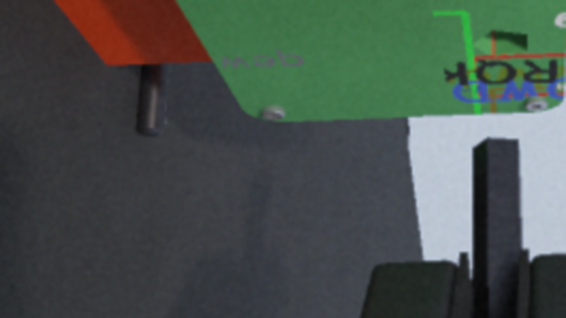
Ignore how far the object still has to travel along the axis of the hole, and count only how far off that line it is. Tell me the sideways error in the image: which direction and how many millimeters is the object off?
Left, 1 mm
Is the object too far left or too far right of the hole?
left
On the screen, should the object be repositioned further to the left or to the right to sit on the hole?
It should be repositioned further to the right.
